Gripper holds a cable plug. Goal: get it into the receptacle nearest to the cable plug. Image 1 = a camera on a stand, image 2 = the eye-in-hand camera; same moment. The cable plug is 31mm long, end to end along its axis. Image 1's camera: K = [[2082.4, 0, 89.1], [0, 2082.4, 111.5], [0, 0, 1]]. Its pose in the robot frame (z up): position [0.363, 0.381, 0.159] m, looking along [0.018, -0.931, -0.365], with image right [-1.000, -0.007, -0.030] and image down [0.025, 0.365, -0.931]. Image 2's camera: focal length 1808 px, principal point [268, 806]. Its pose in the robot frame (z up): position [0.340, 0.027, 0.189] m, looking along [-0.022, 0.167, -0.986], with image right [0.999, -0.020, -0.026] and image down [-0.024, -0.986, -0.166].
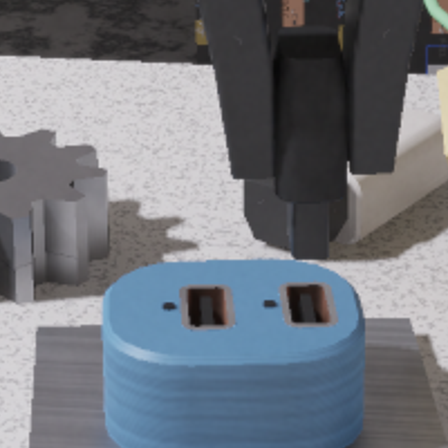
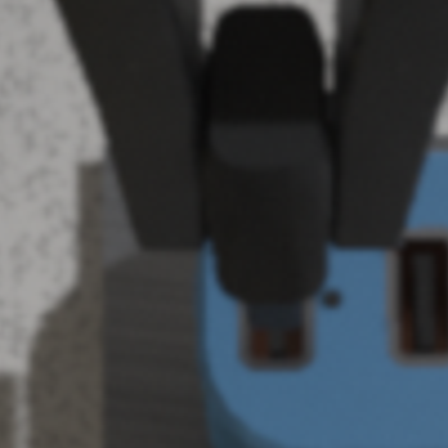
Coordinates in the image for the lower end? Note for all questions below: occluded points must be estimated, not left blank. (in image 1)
[307, 242]
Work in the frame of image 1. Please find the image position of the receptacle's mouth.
[308, 304]
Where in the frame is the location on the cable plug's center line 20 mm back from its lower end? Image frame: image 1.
[308, 114]
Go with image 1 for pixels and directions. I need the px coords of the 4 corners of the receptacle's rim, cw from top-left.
[285, 285], [323, 284], [331, 323], [292, 324]
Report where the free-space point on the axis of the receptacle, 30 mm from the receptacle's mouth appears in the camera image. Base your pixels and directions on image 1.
[309, 114]
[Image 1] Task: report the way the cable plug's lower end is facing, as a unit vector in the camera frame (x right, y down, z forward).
[0.03, 0.93, 0.36]
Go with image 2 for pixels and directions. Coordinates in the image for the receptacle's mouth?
[275, 301]
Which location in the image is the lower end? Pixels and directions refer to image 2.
[274, 268]
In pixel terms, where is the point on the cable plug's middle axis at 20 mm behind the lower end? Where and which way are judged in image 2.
[268, 157]
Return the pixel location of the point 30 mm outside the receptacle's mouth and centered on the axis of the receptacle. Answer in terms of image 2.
[267, 141]
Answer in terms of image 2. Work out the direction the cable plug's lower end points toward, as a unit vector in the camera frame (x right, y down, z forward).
[0.03, 0.17, 0.99]
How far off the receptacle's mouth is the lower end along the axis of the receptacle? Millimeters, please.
9.5 mm
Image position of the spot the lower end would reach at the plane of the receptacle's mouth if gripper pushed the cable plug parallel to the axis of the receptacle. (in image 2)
[276, 312]
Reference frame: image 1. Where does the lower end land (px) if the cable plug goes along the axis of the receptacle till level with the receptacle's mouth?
[307, 300]
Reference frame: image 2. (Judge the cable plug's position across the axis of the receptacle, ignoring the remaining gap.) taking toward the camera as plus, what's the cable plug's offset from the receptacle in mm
+1.1 mm
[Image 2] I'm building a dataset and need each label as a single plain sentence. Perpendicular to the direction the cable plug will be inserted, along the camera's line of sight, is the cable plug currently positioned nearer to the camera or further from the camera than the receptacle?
It is positioned nearer to the camera.
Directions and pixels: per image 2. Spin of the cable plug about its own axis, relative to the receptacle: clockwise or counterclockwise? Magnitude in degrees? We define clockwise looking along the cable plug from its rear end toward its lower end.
1.0° clockwise
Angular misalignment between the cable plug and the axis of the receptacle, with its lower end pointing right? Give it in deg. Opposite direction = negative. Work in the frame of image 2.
0.0
